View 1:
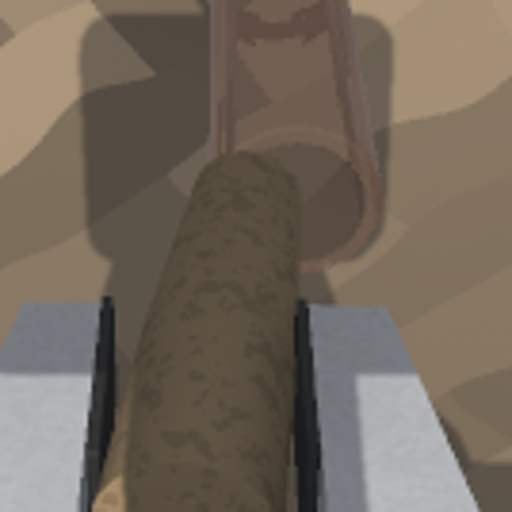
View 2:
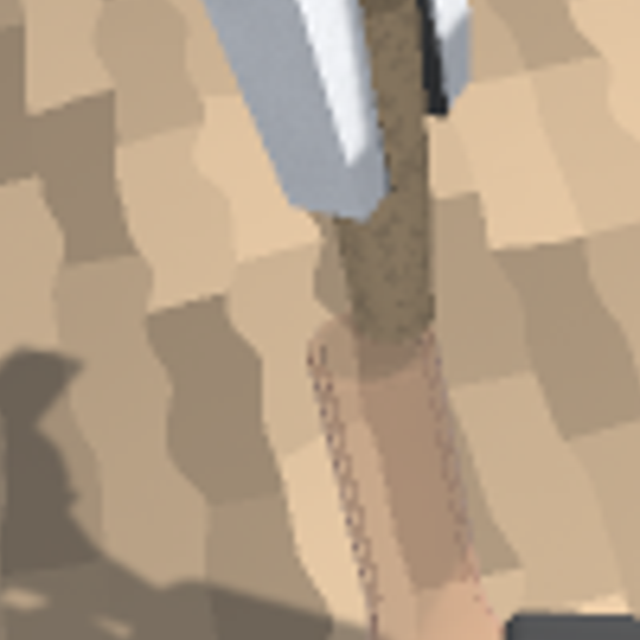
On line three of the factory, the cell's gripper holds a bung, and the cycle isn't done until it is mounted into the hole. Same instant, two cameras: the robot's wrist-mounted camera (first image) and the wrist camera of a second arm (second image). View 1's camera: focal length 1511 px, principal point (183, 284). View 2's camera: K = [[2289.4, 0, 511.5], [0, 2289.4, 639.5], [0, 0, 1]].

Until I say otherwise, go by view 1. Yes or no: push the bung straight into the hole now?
No. Swing the bung's back end 6° right, pivoting on its tip. Move the bung 0.0046 m right and 0.0015 m away from the camera. Then push it straight in.
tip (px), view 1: (246, 198)
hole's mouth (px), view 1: (295, 204)
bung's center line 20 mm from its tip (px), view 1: (224, 322)
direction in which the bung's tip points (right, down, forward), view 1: [0.13, -0.56, 0.82]
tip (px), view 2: (394, 319)
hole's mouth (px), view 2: (371, 345)
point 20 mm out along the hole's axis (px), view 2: (344, 220)
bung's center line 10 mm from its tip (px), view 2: (386, 253)
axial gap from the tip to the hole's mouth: 0.0007 m
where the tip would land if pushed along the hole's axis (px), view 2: (395, 323)
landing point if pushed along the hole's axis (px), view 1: (246, 194)
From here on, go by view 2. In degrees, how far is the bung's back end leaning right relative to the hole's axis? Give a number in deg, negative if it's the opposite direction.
4
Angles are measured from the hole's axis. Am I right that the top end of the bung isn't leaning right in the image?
No
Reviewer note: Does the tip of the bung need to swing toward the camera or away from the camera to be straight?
The tip needs to swing 5° away from the camera.
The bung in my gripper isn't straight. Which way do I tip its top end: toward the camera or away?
Toward the camera.
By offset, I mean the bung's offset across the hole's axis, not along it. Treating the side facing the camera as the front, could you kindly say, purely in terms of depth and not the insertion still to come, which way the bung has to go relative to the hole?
Toward the front
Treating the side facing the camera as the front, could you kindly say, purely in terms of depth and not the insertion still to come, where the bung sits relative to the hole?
Behind it
